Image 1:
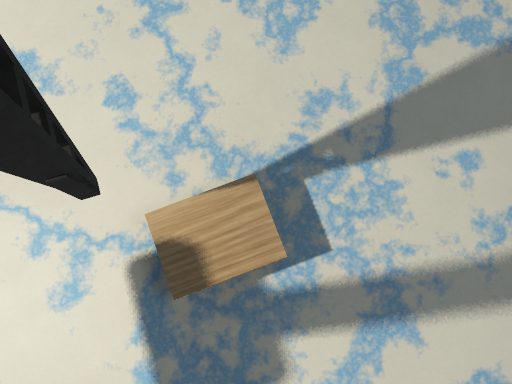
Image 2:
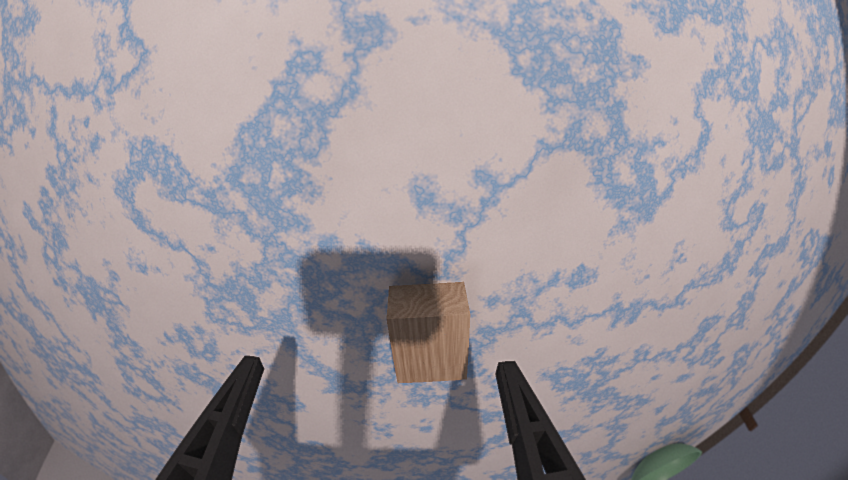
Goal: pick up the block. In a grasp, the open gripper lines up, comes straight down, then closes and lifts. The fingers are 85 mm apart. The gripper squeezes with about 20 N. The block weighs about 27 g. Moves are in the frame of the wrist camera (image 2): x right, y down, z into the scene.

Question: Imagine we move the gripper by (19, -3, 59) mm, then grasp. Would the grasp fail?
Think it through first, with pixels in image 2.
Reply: Open fingertips: (345, 323) and (510, 322)
Their height above the table: 11 mm
Way in: clear.
The fingers overlap it by 13 mm from their tips.
Width at the pads: 37 mm
Once gripped, the pads press on it head-on.
Weight: about 27 g
Center of mass: (429, 335), 7 mm horizontally from the middle of where it's gripped
The pads can hold that.
Answer: No.

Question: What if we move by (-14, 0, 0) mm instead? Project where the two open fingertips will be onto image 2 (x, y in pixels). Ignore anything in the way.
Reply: (231, 358) and (458, 368)

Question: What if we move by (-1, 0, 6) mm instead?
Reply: (266, 358) and (491, 362)
